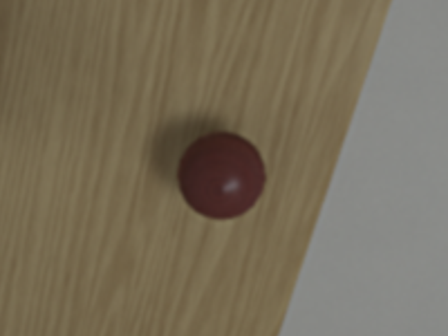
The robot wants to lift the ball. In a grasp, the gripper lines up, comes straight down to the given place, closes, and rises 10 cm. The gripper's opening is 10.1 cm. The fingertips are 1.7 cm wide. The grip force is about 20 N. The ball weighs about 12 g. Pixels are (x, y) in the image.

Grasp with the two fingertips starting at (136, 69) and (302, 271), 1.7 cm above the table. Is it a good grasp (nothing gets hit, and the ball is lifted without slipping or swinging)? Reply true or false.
true
